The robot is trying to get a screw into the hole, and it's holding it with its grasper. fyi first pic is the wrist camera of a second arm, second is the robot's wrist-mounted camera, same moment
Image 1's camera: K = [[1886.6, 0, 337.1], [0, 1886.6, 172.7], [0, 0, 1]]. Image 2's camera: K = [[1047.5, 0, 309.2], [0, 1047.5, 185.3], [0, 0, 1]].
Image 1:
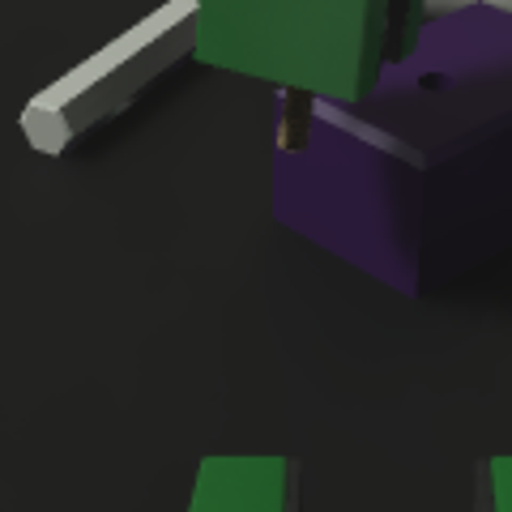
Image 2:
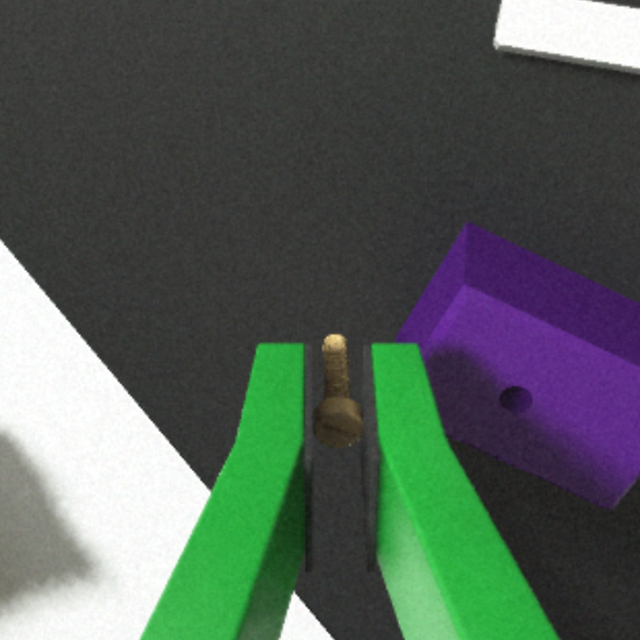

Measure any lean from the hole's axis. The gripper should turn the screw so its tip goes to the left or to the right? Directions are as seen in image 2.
So the tip goes to the right.

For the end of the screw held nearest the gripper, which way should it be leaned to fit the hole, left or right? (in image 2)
left

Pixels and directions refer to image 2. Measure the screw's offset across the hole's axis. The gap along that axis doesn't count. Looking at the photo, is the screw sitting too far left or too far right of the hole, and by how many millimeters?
Too far left, 30 mm

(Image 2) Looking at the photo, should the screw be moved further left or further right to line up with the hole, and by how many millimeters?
Further right, 30 mm

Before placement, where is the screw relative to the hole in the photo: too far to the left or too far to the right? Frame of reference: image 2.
It's too far to the left.

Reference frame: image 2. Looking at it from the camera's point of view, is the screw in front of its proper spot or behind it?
front

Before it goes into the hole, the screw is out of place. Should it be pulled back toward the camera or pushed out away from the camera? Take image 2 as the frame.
Pushed out

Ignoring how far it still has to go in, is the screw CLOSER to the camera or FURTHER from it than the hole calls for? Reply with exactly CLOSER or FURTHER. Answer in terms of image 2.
CLOSER

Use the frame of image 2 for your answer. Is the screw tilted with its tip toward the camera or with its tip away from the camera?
It's tilted 3° with its tip toward the camera.

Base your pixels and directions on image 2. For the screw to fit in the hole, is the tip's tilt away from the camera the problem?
No
